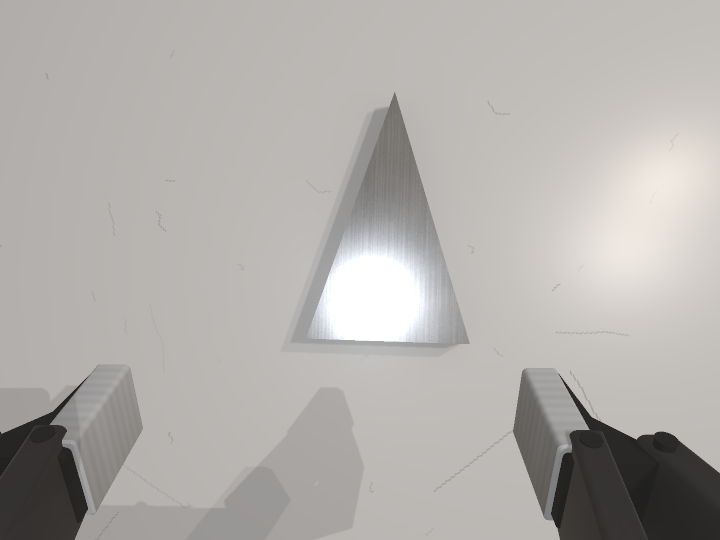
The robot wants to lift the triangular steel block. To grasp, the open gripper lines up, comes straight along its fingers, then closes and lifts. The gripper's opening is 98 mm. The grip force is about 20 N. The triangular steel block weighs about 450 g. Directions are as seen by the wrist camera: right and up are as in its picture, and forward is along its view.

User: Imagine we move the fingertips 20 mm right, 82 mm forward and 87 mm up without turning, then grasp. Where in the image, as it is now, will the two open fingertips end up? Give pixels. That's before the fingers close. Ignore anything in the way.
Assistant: [270, 140] and [507, 141]

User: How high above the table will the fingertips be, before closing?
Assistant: 27 mm

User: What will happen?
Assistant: The fingers miss it, and close on air.

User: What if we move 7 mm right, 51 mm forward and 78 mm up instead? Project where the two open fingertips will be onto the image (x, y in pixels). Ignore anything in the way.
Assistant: [216, 142] and [493, 143]
